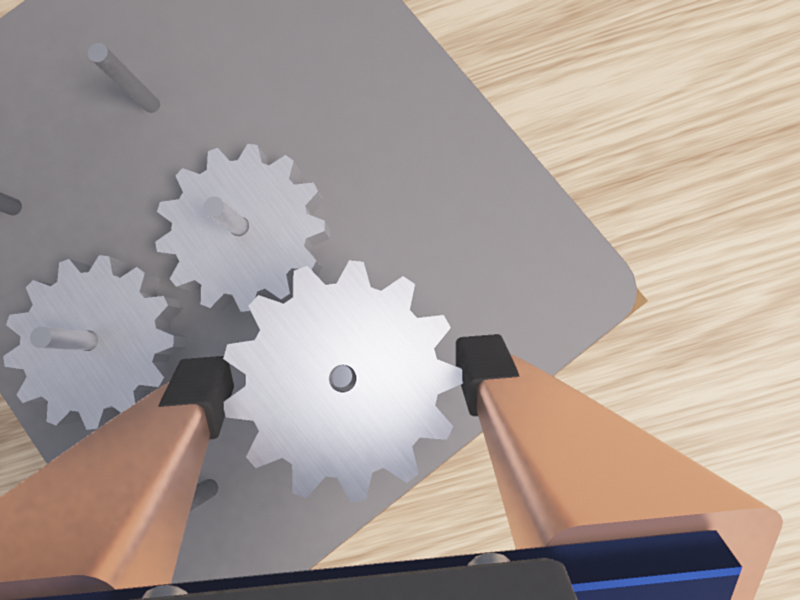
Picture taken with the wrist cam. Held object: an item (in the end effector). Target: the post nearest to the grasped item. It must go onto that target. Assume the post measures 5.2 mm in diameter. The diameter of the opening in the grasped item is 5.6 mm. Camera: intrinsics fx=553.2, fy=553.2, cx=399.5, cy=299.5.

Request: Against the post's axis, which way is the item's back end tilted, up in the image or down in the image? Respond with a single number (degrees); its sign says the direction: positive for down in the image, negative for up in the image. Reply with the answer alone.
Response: 0
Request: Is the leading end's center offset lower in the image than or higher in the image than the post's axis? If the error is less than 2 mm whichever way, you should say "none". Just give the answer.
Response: none
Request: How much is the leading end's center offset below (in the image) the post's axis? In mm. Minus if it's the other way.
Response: 0.2
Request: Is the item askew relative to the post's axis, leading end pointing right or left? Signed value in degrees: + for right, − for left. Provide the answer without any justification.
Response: -5
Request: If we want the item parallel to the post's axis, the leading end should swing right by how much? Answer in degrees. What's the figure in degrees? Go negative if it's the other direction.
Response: 5
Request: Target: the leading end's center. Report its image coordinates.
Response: [345, 377]
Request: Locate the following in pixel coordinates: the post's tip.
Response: [340, 375]
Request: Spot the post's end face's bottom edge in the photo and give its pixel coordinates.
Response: [340, 387]
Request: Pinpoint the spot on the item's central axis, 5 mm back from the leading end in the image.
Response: [344, 378]
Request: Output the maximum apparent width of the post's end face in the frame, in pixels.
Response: 23 px
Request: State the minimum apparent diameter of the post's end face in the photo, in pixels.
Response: 22 px
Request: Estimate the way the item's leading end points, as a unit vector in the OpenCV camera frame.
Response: [-0.04, 0.12, 0.99]
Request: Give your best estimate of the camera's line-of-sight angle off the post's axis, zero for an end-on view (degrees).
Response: 8°
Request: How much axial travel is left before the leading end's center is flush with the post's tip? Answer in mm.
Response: Unclear from nearly end-on: roughly 0 to 14 mm. A look from the side would settle it.
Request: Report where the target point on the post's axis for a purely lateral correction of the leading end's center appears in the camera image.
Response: [334, 376]
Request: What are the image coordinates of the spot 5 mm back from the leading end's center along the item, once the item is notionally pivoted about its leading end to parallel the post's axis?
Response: [342, 378]
